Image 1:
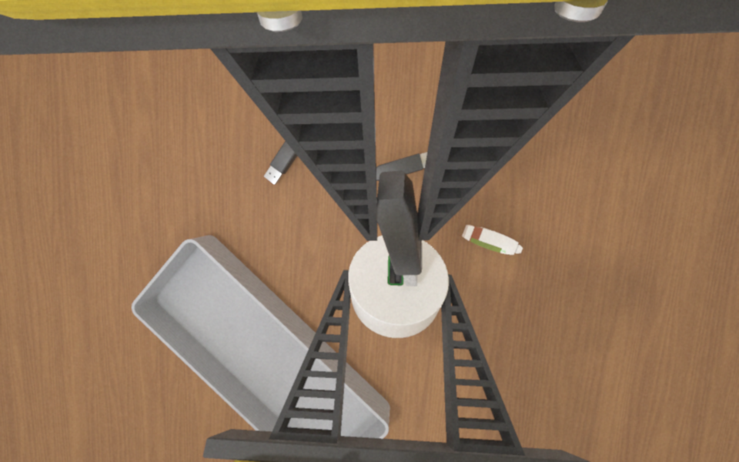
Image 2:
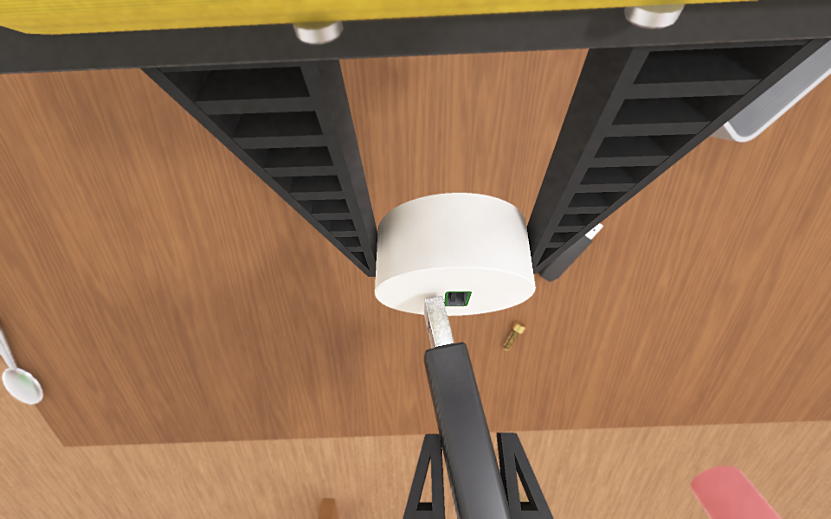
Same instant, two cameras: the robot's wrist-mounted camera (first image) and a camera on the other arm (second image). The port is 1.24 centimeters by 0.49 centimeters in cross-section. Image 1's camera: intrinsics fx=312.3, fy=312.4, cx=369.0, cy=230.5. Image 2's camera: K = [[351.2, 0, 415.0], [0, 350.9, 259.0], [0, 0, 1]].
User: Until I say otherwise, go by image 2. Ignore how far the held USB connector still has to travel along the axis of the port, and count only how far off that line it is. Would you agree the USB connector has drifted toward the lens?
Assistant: Yes
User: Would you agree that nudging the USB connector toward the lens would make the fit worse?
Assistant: Yes
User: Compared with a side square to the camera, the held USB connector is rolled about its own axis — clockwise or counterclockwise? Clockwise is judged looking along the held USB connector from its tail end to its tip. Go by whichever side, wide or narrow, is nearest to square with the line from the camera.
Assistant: Clockwise
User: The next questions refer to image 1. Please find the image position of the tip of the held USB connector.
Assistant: (412, 272)
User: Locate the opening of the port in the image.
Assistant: (395, 269)
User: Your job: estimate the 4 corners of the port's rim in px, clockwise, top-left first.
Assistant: (389, 256), (401, 256), (401, 284), (389, 283)
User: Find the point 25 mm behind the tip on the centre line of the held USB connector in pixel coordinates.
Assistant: (404, 240)
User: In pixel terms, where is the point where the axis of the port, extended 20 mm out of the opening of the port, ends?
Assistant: (398, 245)
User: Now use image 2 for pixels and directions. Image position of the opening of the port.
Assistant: (457, 299)
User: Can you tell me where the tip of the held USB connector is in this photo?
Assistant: (432, 304)
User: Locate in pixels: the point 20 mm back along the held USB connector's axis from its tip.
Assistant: (451, 383)
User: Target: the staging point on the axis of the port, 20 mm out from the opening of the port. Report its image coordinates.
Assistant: (460, 378)
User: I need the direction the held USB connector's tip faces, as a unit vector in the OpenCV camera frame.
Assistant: [-0.20, -0.90, 0.39]
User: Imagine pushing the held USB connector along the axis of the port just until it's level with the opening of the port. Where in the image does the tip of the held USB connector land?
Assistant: (432, 297)
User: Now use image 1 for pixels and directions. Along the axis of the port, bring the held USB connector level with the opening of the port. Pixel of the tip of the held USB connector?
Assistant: (411, 274)
